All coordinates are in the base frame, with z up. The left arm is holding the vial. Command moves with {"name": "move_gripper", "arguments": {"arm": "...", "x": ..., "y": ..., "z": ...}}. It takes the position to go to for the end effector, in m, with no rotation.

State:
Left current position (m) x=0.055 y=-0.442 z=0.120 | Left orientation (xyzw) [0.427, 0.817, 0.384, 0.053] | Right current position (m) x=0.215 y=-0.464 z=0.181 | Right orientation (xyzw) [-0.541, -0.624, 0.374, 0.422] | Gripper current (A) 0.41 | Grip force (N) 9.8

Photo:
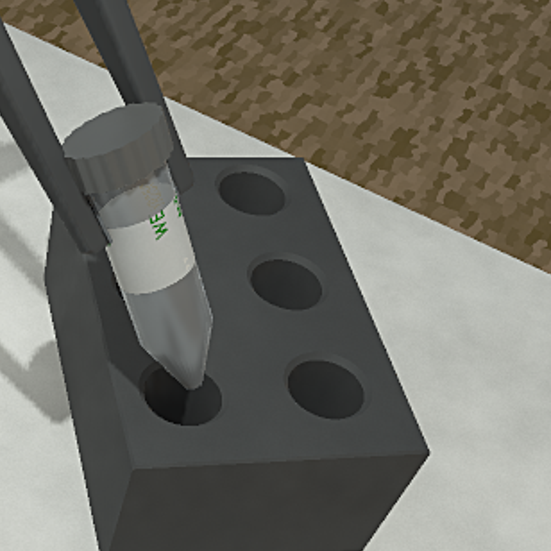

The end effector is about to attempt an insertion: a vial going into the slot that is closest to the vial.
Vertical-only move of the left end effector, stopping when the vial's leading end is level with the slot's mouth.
{"name": "move_gripper", "arguments": {"arm": "left", "x": 0.055, "y": -0.442, "z": 0.110}}
